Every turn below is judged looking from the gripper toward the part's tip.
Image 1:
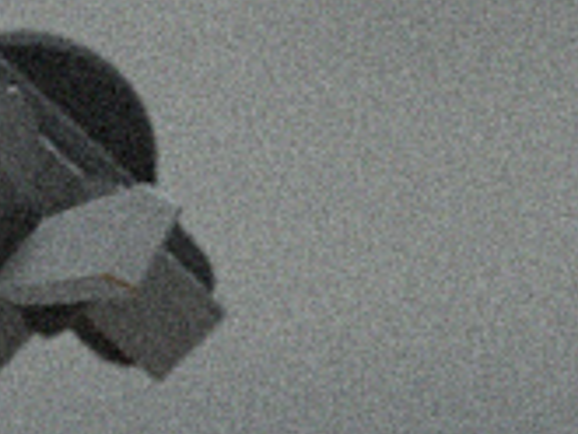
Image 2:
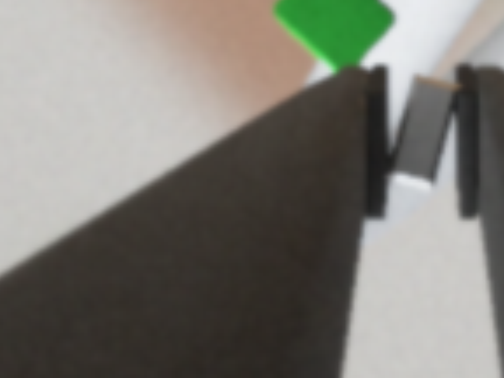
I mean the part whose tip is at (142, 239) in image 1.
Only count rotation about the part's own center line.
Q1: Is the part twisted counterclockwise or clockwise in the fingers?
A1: Clockwise
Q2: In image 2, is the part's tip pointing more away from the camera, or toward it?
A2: Away
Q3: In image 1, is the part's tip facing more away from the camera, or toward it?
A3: Toward
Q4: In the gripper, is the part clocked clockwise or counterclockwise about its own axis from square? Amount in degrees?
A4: Clockwise, 15°
